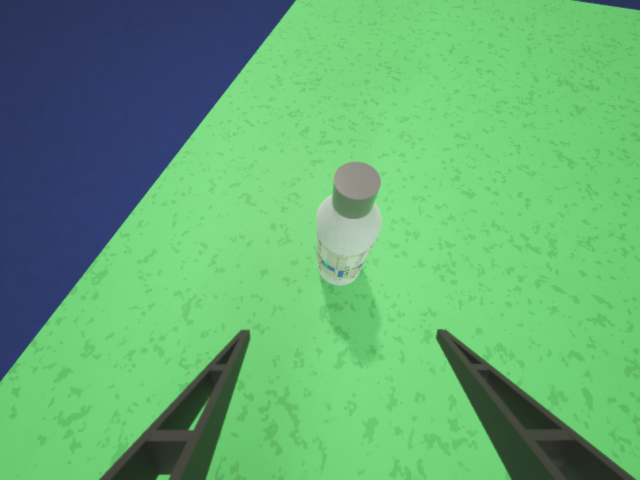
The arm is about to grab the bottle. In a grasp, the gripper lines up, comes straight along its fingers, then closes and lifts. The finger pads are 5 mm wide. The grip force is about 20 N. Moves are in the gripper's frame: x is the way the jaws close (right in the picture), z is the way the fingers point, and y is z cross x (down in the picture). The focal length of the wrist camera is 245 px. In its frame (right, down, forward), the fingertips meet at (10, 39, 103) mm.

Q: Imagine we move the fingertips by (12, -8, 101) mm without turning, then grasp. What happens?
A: It's held firmly, and lifts cleanly.
